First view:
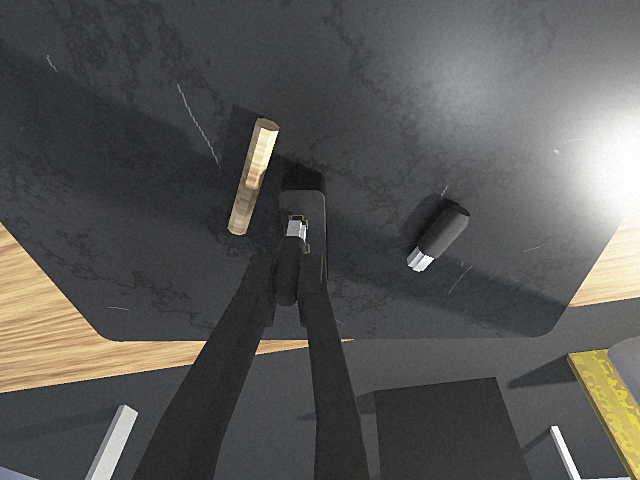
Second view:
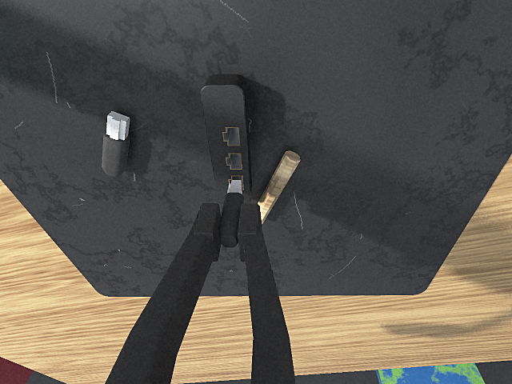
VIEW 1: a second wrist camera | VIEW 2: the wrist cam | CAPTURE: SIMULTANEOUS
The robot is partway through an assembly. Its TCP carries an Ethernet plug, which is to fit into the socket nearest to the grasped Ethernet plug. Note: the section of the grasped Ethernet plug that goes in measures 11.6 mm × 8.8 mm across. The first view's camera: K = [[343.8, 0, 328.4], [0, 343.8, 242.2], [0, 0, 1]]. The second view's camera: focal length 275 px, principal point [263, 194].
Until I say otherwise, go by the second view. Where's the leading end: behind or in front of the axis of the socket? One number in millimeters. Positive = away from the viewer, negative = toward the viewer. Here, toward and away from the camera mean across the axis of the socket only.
0

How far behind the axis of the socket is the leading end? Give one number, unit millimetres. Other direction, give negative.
0

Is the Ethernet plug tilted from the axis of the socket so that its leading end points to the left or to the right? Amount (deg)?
0 deg

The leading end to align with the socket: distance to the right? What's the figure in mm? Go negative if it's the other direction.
0

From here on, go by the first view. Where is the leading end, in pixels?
[296, 228]

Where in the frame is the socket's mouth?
[296, 224]

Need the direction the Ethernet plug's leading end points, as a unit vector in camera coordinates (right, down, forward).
[0.02, -0.67, 0.75]

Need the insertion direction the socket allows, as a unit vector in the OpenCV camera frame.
[0.02, -0.66, 0.75]

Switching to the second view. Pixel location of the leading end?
[237, 186]

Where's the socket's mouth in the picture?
[237, 183]

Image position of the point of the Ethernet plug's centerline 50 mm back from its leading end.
[228, 241]

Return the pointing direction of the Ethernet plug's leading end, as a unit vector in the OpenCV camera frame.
[0.02, -0.65, 0.76]

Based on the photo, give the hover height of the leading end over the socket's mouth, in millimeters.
4 mm

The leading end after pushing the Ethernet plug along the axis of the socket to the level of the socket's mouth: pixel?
[237, 183]

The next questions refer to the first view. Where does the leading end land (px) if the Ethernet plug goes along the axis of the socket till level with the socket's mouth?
[296, 224]
